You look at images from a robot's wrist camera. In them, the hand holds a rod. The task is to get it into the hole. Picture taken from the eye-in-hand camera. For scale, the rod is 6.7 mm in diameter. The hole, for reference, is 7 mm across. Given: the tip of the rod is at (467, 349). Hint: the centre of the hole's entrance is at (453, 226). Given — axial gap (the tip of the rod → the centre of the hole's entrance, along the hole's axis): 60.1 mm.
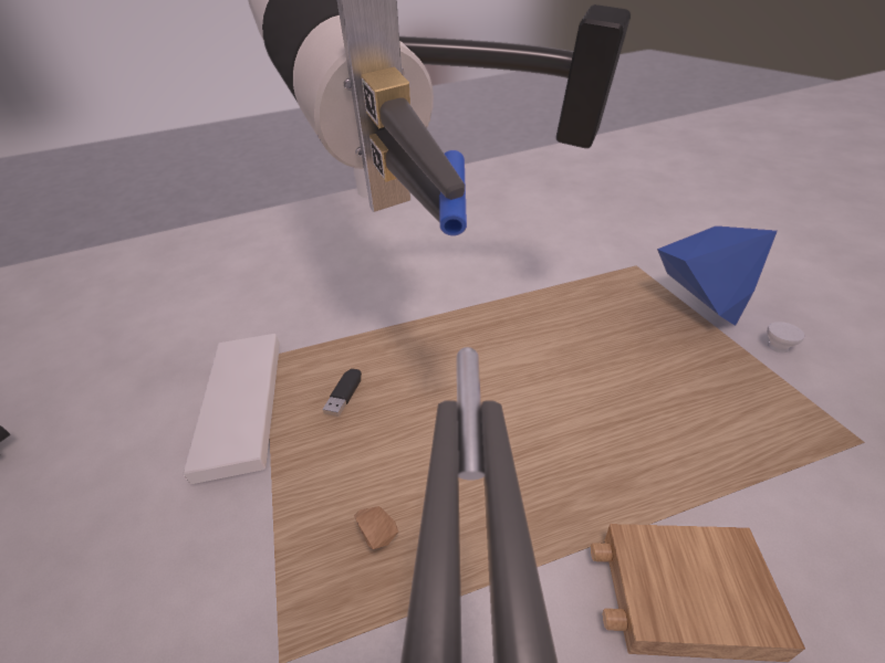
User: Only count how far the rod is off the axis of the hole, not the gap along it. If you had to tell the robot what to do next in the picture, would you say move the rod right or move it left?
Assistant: I'd say move it left.
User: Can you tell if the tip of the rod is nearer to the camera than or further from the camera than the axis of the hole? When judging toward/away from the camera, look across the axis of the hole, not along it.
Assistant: Nearer
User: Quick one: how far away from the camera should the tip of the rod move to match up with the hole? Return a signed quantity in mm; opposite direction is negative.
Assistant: +3.7
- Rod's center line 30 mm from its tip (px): (470, 443)
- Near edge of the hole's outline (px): (453, 219)
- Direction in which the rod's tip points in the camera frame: [0.00, -0.81, 0.59]
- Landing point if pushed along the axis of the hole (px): (463, 218)
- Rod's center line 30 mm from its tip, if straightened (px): (469, 443)
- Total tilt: 0°
